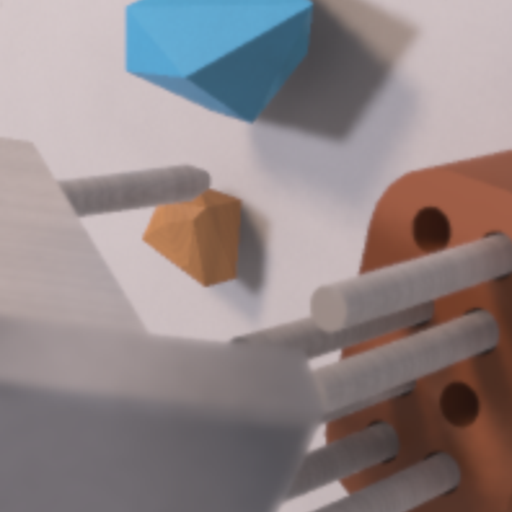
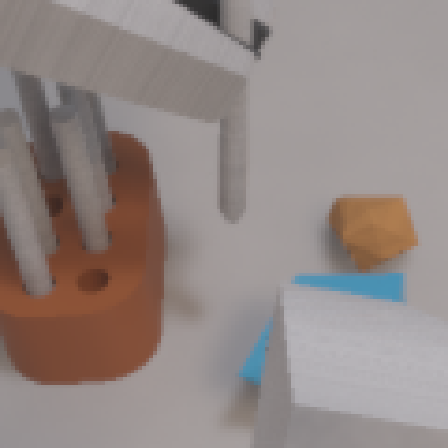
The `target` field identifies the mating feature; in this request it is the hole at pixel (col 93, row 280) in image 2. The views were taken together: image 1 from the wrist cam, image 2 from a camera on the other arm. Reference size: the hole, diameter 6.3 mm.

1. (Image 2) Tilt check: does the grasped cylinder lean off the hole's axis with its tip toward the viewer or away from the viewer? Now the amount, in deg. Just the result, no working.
1.4° toward
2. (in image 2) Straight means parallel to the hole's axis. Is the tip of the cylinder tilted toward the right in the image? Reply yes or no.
no
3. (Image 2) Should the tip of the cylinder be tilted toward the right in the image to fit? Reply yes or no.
yes
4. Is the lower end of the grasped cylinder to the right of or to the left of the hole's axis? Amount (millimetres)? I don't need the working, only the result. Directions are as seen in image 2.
28.1 mm right
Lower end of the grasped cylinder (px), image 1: [205, 179]
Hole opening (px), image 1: [431, 230]
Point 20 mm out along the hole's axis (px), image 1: [335, 255]
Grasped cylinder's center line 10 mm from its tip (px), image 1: [145, 188]
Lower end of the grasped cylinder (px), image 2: [232, 218]
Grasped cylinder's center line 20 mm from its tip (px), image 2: [234, 134]
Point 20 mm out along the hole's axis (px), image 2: [73, 208]
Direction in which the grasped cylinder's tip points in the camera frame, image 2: [-0.03, 0.71, 0.70]
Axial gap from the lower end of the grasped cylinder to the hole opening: 13.9 mm
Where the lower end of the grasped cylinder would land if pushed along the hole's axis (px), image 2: [240, 268]
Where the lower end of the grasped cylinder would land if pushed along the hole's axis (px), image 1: [273, 169]
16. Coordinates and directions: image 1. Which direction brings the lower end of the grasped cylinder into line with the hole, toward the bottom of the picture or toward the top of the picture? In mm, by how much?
12.8 mm down
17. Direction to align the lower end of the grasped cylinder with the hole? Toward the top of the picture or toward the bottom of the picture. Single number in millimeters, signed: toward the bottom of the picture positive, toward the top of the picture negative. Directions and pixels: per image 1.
12.8
